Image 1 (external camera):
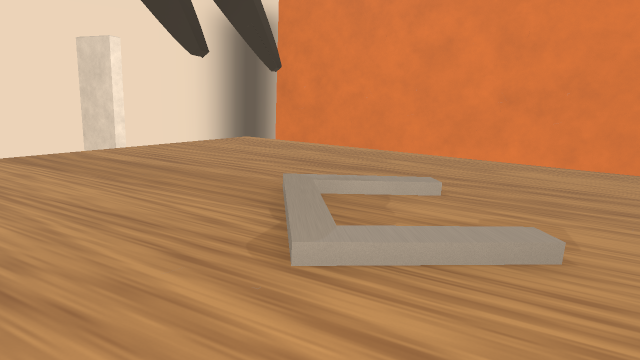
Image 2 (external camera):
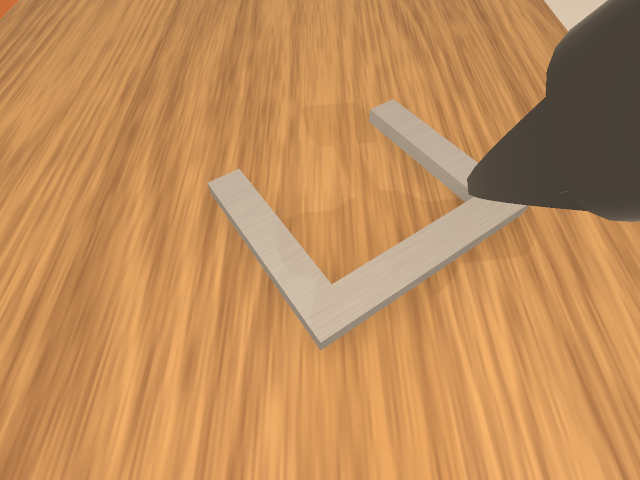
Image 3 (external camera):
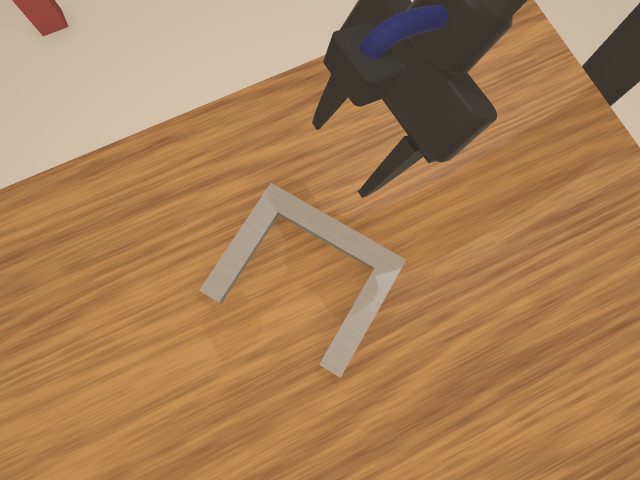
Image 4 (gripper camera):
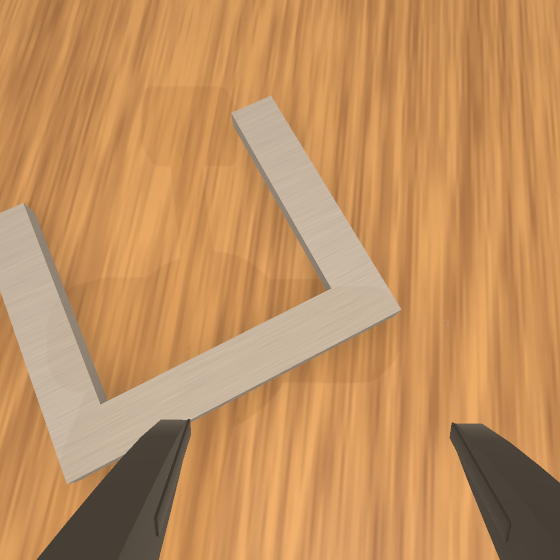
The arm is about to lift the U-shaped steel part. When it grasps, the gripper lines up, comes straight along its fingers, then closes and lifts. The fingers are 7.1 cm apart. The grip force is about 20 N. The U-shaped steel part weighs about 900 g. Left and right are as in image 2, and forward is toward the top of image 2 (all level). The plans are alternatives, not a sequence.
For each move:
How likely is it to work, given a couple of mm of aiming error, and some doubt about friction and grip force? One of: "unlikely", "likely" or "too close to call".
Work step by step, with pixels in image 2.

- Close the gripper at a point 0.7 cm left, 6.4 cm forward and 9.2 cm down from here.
Open fingertips: (404, 210) and (504, 200)
Their height above the table: 0.4 cm
Way in: a finger hits the U-shaped steel part at (514, 202).
Answer: unlikely

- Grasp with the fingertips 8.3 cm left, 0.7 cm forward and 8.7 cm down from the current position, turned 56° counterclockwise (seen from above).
Open fingertips: (322, 323) and (373, 230)
Their height above the table: 0.8 cm
Way in: a finger hits the U-shaped steel part at (330, 325).
Answer: unlikely
